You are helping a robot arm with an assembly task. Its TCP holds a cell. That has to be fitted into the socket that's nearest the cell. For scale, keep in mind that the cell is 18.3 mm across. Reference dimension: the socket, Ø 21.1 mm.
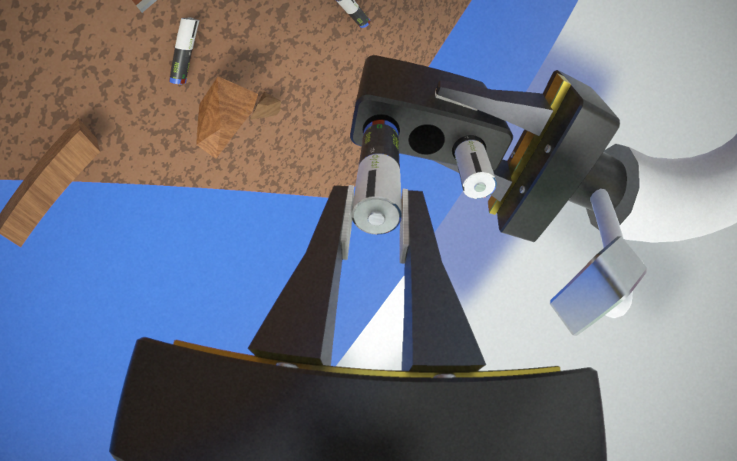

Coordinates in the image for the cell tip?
x=380, y=135

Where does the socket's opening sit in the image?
x=381, y=130

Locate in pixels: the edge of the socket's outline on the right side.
x=399, y=131

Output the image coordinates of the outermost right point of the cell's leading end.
x=398, y=136

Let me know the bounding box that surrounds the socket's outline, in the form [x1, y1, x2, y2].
[362, 114, 399, 145]

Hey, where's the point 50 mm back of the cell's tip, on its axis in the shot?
x=377, y=192

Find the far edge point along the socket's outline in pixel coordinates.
x=380, y=145

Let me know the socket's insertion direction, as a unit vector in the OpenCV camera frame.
[0.06, -0.76, 0.65]

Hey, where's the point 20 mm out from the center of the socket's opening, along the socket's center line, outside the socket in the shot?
x=380, y=150

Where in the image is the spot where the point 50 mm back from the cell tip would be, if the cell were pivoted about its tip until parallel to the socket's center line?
x=376, y=201

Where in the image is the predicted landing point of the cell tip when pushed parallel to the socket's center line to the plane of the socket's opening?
x=381, y=123

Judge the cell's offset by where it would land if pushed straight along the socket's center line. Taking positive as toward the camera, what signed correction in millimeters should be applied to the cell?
-4.5 mm

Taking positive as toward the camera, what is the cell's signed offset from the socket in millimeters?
+4.5 mm

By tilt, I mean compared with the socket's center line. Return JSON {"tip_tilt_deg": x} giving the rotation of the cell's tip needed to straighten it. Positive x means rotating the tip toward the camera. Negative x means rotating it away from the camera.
{"tip_tilt_deg": 5}
